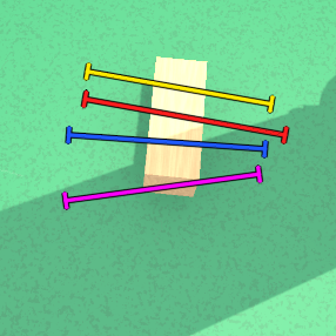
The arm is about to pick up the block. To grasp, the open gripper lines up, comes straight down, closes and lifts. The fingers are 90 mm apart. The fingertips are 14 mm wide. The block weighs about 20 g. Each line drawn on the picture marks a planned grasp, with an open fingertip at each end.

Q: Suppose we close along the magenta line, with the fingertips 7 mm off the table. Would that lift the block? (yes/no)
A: yes
